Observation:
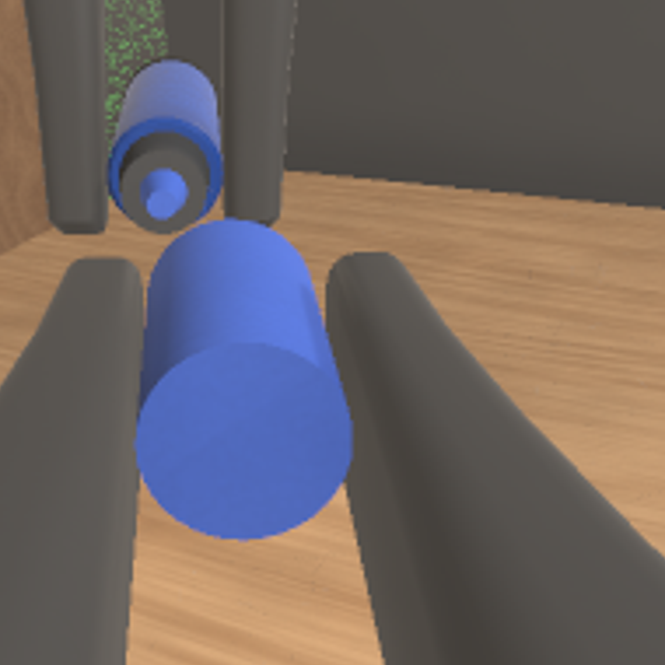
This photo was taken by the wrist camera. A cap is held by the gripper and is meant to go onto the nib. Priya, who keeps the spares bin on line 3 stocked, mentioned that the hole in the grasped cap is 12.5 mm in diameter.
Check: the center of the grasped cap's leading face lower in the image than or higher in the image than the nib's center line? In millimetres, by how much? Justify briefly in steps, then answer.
Leading end at (230, 298), nib at (162, 204)
Gap along the axis ≈ 27.7 mm
Pushed straight on, it lands at (223, 223)
Its miss has a component of 18.9 px down in the image
Scale that way ≈ 8.49 px/mm
Offset = 18.9 / 8.49 = 2.2 mm
Answer: lower, 2.2 mm
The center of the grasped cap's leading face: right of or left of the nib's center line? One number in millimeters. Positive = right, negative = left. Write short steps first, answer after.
Leading end at (230, 298), nib at (162, 204)
Gap along the axis ≈ 27.7 mm
Pushed straight on, it lands at (223, 223)
Its miss has a component of 61.9 px right
Scale that way ≈ 8.78 px/mm
Offset = 61.9 / 8.78 = 7.1 mm
Answer: 7.1
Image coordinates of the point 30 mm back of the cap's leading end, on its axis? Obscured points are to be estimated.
(242, 424)
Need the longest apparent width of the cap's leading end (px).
166 px
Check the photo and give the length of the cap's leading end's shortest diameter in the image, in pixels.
156 px
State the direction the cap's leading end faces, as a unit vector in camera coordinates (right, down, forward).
[-0.01, -0.21, 0.98]
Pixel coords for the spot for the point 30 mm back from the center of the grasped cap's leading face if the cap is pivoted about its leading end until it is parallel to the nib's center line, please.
(240, 421)
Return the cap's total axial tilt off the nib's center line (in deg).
1 degree
